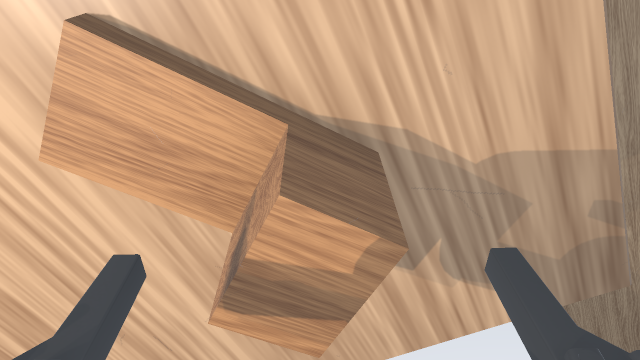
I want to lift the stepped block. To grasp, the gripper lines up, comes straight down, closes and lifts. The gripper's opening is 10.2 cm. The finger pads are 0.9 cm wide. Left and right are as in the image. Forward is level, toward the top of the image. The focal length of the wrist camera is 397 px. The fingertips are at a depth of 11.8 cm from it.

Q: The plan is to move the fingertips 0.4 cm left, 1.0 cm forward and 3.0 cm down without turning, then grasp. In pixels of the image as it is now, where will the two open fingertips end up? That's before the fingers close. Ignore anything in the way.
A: (155, 183) and (448, 178)

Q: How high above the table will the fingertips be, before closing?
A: 3.7 cm

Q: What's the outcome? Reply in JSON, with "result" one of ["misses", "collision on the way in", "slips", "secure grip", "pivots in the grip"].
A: {"result": "slips"}
